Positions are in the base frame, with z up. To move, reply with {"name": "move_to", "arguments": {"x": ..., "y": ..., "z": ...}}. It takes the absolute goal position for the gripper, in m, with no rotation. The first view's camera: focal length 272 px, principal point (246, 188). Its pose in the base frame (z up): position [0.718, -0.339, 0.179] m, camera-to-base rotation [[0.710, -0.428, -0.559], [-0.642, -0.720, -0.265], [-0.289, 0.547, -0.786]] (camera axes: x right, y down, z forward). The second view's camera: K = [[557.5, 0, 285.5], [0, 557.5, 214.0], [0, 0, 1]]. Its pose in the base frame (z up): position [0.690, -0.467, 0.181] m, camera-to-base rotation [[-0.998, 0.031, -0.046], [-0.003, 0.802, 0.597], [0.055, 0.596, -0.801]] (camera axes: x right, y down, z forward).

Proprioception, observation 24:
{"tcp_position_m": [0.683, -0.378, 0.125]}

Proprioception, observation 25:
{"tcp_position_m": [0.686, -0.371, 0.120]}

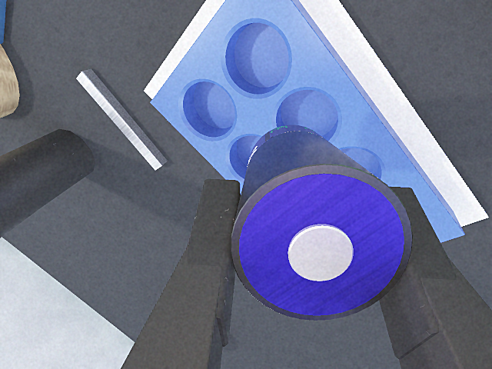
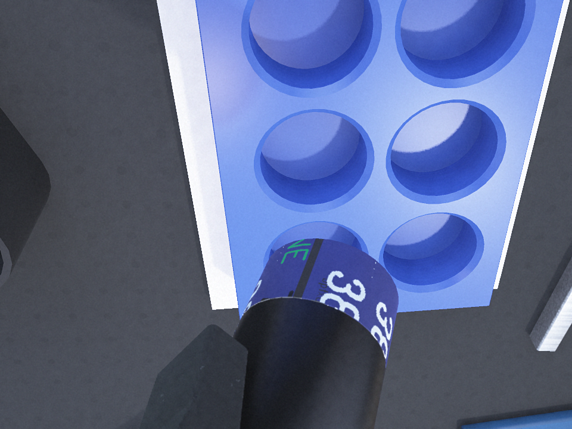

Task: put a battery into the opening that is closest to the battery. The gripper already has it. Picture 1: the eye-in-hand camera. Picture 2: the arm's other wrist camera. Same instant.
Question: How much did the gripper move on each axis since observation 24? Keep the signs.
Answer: [0.003, 0.007, -0.005]
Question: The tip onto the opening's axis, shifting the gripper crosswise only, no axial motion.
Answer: {"name": "move_to", "arguments": {"x": 0.684, "y": -0.372, "z": 0.120}}
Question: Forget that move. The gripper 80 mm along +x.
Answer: {"name": "move_to", "arguments": {"x": 0.766, "y": -0.371, "z": 0.120}}
